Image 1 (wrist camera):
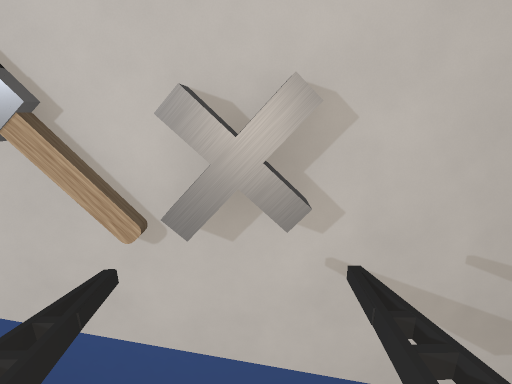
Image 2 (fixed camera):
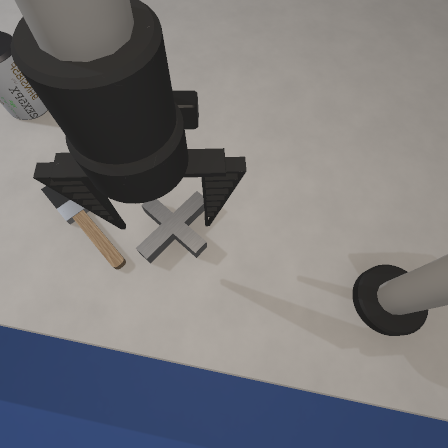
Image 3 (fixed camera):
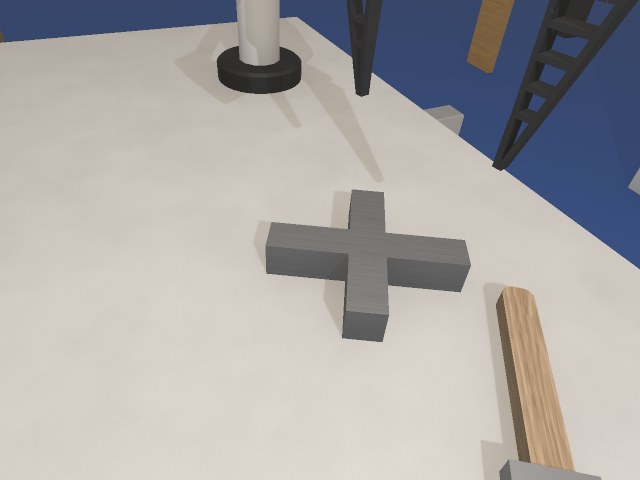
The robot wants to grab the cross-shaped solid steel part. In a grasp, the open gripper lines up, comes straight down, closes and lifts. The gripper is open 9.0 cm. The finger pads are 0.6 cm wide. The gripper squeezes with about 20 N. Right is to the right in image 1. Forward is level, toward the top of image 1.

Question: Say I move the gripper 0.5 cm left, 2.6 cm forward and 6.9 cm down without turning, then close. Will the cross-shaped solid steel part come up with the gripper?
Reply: Yes

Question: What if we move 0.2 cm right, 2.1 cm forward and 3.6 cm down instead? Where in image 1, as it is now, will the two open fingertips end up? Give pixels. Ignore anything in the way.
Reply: (151, 197) and (332, 194)

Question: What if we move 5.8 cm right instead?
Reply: (264, 275) and (493, 272)
